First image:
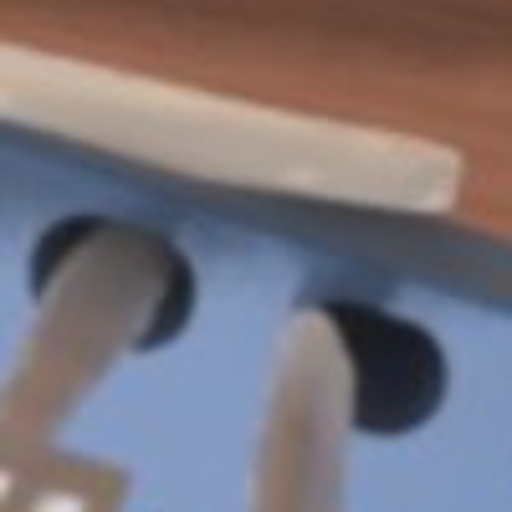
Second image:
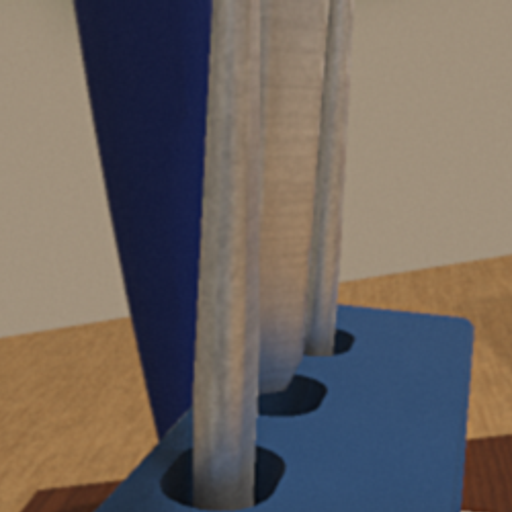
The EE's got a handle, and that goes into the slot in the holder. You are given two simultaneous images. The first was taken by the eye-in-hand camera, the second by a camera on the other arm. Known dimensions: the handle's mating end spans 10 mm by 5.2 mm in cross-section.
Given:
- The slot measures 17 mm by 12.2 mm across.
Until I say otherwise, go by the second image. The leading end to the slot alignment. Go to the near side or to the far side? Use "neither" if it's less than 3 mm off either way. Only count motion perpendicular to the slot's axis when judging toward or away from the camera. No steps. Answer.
Far side
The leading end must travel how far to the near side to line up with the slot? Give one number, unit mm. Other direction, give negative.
-4.5
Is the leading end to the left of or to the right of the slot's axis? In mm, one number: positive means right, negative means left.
-2.0
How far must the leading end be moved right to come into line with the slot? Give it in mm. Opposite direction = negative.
2.0
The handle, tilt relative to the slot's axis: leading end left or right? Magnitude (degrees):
0°
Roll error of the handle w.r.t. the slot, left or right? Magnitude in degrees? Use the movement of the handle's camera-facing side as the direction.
Left, 48°
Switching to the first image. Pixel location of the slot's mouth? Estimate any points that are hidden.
[363, 369]
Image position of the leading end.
[319, 350]
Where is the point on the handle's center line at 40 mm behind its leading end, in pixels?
[300, 469]
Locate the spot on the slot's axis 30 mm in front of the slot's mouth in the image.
[357, 456]
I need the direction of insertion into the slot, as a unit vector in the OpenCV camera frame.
[0.13, -0.38, 0.92]
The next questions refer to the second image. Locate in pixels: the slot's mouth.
[279, 393]
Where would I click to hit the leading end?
[264, 388]
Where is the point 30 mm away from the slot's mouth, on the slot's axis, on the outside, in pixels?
[293, 154]
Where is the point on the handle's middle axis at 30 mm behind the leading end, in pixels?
[277, 135]
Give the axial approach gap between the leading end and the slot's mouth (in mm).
2.2 mm
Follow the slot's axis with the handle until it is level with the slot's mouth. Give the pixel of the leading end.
[263, 404]
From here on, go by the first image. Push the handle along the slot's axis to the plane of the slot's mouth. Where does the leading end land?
[320, 344]
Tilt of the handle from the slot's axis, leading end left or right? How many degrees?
0°
